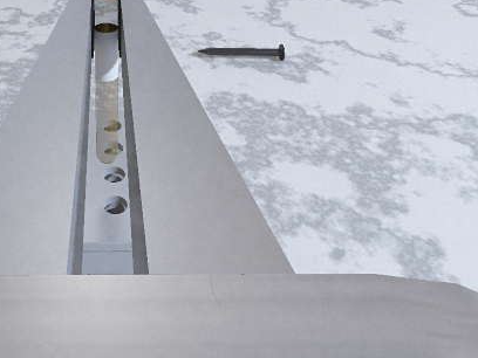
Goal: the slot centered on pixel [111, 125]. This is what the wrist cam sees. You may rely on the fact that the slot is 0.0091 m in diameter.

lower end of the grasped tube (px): x=107, y=161
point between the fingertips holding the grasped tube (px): x=106, y=11
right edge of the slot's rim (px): x=121, y=125
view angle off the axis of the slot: 54°
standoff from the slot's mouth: 12.4 mm
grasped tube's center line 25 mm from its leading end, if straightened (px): x=106, y=104
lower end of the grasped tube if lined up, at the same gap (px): x=111, y=103
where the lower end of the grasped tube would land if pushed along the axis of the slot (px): x=107, y=187

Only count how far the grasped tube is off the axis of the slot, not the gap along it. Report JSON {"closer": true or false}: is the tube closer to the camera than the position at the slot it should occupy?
{"closer": true}

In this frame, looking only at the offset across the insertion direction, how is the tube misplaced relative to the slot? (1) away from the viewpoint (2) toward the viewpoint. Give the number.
2

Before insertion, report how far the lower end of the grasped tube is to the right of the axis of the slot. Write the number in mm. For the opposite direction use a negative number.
-2.1
